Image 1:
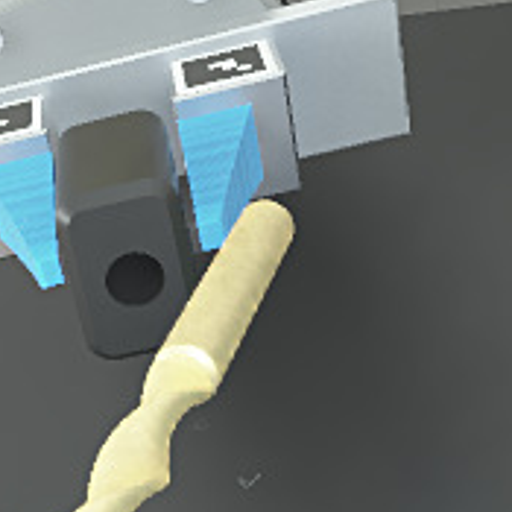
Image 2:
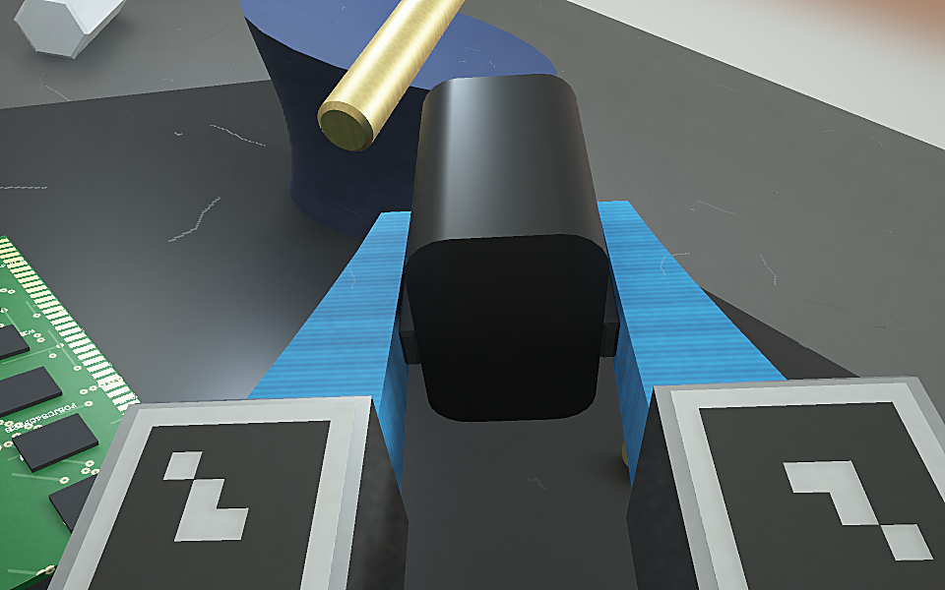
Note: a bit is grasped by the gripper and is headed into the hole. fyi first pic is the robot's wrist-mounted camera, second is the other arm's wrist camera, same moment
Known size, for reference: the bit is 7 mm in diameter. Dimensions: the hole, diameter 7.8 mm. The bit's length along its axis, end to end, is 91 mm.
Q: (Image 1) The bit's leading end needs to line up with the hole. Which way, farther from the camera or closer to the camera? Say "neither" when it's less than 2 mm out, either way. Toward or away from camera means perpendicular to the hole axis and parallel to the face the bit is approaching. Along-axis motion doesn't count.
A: farther
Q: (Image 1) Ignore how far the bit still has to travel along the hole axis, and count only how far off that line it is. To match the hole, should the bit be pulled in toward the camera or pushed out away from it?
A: Pushed out
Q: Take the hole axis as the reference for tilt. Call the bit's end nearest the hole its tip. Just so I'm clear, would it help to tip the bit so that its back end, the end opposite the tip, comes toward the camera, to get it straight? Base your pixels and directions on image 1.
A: No
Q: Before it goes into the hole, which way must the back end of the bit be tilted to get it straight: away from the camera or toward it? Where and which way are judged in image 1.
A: The back end must be tilted 5° away from the camera.
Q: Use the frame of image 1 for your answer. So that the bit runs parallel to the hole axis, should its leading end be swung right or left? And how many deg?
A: left, 18°
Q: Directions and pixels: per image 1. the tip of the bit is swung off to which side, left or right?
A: right
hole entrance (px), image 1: (135, 279)
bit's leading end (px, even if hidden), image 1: (267, 225)
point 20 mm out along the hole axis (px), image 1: (142, 354)
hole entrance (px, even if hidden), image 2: (498, 170)
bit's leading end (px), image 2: (342, 130)
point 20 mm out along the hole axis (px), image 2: (495, 84)
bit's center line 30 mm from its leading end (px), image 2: (433, 2)
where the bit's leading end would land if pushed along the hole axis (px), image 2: (339, 144)
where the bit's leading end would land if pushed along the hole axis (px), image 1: (264, 216)
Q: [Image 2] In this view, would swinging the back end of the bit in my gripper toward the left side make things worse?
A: No
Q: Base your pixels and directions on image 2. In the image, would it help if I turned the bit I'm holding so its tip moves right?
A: Yes
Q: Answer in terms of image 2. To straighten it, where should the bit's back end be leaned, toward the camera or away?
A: It should be leaned away from the camera.
